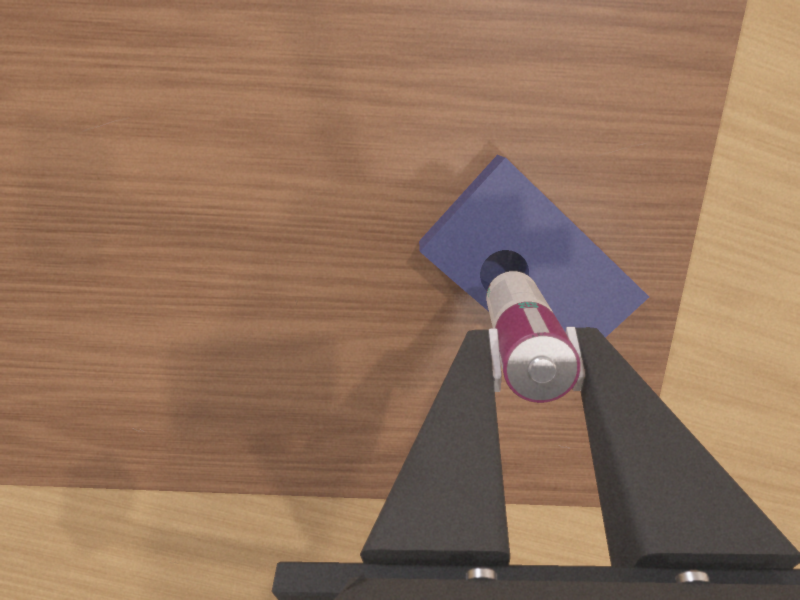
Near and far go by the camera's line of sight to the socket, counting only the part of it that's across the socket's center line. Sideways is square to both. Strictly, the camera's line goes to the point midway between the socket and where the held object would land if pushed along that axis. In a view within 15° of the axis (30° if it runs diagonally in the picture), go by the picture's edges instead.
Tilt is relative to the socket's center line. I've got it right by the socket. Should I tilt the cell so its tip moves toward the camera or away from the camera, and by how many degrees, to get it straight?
Tip toward the camera, 4°
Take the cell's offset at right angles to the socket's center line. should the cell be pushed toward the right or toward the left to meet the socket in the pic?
toward the right
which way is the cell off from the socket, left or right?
left
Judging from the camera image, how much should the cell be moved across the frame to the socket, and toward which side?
1.8 mm toward the right
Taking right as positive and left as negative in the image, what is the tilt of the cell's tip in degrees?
2°
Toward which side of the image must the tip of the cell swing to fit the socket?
Left
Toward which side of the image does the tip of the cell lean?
Right
